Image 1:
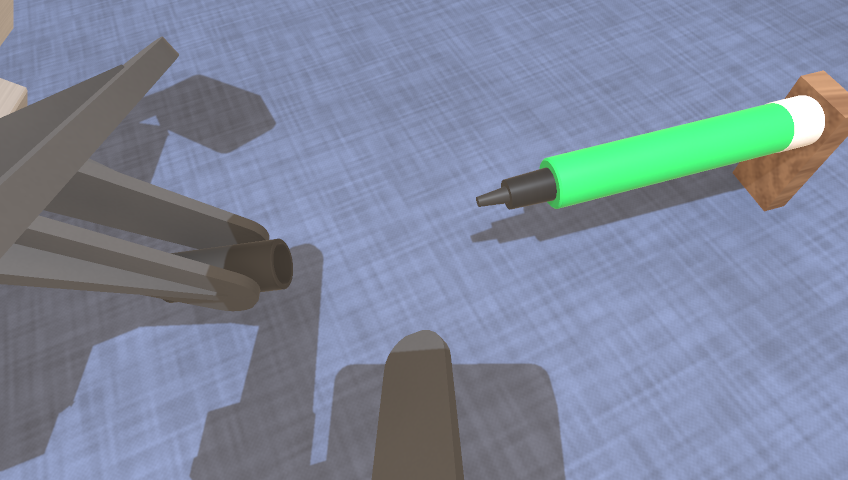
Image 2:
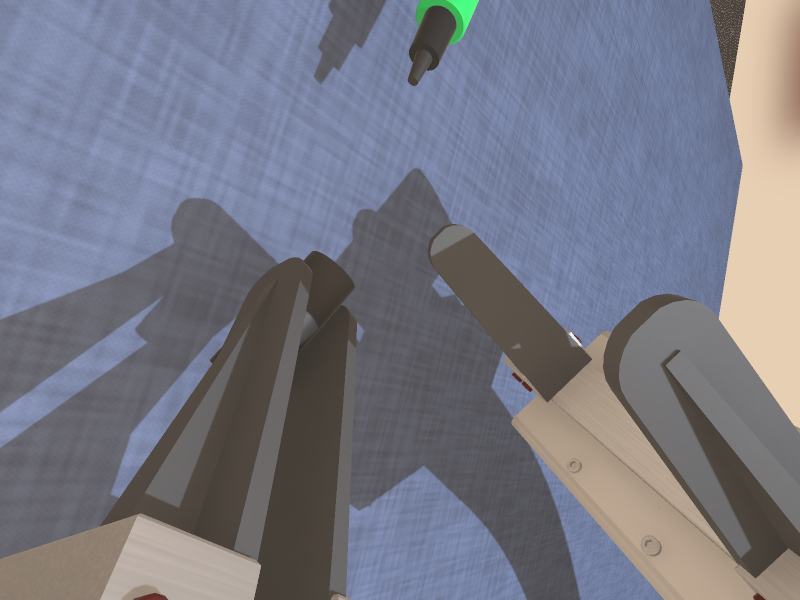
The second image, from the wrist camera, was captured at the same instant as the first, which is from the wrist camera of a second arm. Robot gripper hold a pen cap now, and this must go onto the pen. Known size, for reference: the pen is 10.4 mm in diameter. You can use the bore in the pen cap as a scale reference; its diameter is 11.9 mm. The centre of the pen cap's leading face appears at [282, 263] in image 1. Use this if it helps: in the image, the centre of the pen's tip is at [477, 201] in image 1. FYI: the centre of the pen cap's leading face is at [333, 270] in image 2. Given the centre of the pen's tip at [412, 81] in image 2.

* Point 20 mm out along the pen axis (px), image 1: [413, 218]
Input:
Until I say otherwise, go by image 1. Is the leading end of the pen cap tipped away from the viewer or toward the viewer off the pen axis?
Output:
Toward
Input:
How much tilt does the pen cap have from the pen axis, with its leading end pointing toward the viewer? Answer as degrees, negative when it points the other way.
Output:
16
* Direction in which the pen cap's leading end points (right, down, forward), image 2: [0.61, -0.74, 0.29]
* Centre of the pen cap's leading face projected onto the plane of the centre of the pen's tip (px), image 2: [415, 91]
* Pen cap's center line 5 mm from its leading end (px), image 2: [320, 284]
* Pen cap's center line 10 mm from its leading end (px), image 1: [250, 267]
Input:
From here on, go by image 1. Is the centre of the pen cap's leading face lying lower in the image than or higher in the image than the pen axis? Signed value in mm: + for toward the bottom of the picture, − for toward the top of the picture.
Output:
3.6
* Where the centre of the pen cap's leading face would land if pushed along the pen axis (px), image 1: [481, 213]
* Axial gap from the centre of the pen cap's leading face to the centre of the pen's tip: 59.6 mm
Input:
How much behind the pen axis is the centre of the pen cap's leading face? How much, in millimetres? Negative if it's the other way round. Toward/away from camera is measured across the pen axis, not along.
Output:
-0.5
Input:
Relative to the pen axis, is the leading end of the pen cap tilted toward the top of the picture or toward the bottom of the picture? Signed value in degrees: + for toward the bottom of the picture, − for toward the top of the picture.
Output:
6
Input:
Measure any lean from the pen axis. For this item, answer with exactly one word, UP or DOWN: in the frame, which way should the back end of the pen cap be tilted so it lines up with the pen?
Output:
DOWN
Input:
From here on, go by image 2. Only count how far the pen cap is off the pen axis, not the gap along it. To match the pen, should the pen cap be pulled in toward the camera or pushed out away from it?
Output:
Pulled in
